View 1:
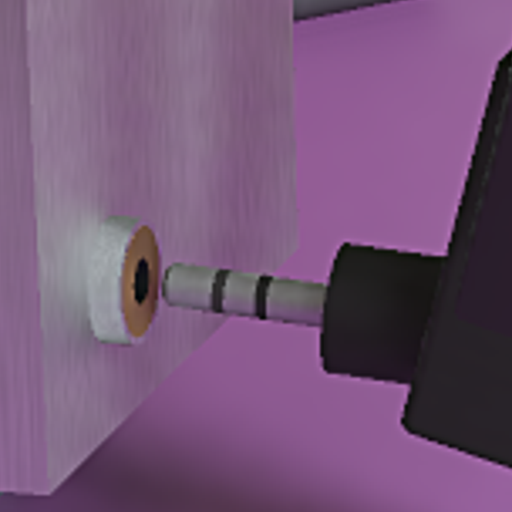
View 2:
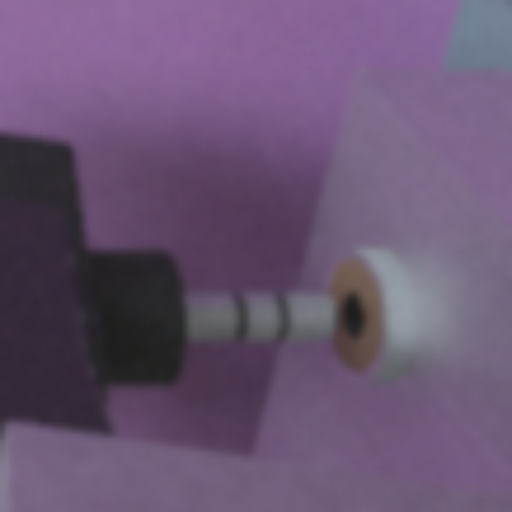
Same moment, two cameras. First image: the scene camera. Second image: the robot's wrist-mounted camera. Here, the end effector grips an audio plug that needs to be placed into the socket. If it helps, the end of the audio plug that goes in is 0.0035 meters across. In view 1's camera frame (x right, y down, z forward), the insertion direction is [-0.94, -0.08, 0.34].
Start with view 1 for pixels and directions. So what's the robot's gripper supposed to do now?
Tilt the audio plug's rear end 4 degrees up in the image and 5 degrees towards the camera, pivoting on its tip. Then guide it straight in.
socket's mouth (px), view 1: (141, 281)
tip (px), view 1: (165, 283)
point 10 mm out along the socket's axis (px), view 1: (260, 290)
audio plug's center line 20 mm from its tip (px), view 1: (410, 318)
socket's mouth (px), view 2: (354, 315)
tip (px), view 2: (331, 316)
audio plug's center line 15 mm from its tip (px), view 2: (153, 317)
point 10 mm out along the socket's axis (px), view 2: (243, 316)
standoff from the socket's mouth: 2.1 mm
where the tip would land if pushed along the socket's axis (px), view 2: (353, 316)
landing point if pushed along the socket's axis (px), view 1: (141, 281)
